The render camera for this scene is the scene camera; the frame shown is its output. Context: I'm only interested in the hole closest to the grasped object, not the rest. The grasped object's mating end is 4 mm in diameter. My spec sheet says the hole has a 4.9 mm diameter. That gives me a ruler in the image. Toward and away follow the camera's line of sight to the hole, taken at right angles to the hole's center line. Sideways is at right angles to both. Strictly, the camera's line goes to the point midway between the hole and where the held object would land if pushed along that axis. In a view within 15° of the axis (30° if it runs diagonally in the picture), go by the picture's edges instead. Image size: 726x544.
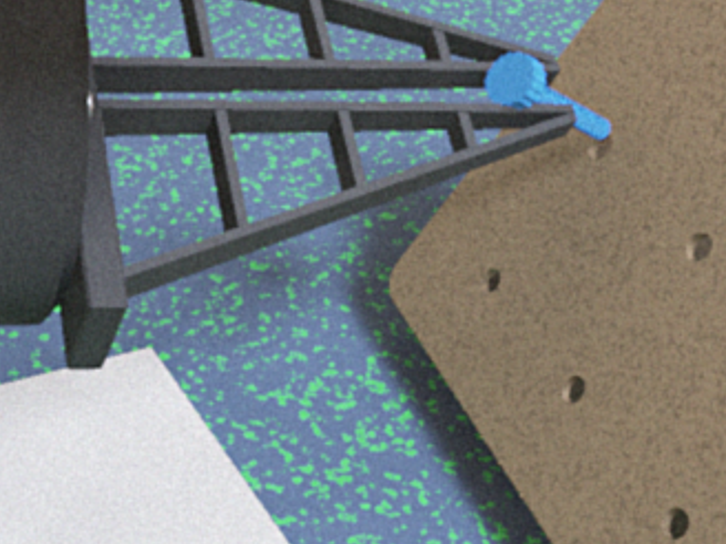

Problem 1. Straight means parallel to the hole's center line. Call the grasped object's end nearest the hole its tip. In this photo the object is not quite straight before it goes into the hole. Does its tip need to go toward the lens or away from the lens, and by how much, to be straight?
Toward the lens, 12°

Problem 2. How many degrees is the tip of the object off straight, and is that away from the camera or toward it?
12°, away from the camera

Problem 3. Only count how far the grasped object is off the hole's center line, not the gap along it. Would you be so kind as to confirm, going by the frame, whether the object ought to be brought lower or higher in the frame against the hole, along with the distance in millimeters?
Lower, 3 mm

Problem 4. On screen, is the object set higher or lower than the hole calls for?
higher
